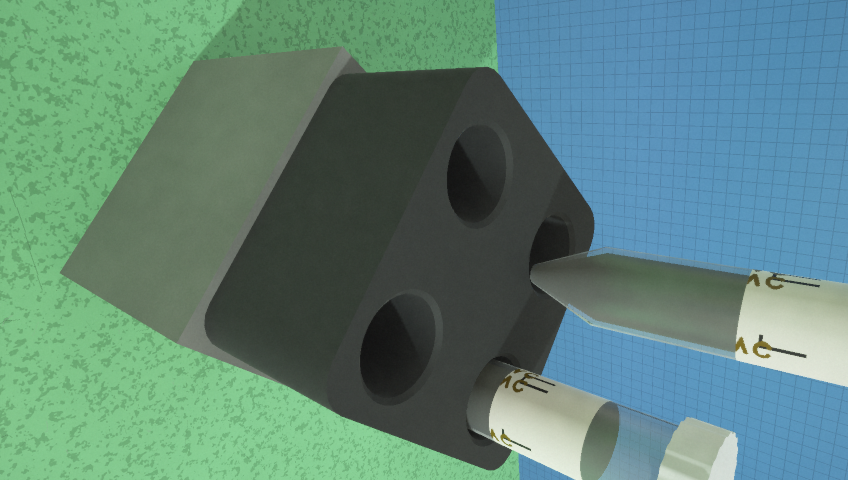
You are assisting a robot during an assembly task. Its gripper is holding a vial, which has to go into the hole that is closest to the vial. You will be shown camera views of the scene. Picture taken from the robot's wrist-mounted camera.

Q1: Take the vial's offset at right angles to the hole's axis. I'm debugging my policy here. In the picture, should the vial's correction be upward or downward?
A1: Upward
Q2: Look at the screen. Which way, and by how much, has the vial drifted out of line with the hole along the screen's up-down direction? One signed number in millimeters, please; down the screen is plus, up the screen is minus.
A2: +6.9 mm
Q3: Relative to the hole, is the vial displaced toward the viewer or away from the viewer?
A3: Toward the viewer
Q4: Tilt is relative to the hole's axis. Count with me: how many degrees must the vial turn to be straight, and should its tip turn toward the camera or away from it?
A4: 5 degrees, away from the camera.
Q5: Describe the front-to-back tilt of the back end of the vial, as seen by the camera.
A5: Leaning away from the camera
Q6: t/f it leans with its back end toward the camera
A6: false
